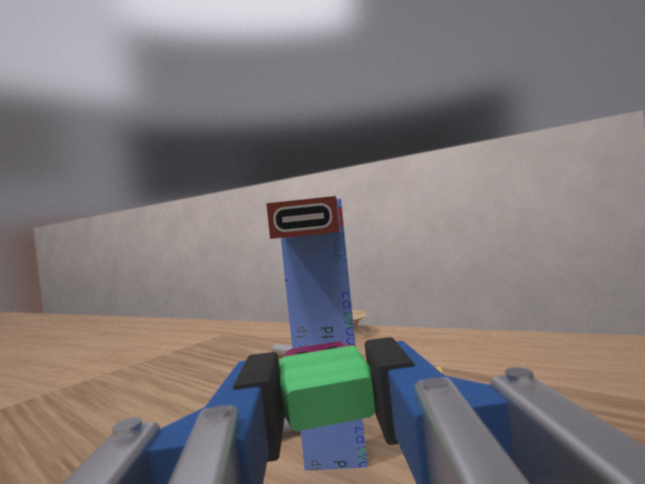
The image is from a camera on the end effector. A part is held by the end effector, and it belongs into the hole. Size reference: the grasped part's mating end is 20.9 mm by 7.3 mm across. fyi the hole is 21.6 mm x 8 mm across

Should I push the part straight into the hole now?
No. Swing the part's tail end 12° left and 2° up in the image, pivoting on its leading end. Shift the part 7.9 mm left and 45.1 mm up in the image. Then guide it straight in.
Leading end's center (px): (316, 355)
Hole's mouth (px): (302, 217)
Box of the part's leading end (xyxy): [283, 341, 348, 370]
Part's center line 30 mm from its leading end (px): (331, 403)
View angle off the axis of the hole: 7°
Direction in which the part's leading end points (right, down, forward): [-0.14, -0.07, 0.99]
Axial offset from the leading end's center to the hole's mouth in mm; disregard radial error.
Hard to tell from nearly end-on: roughly 20 to 35 mm. A side view would help.
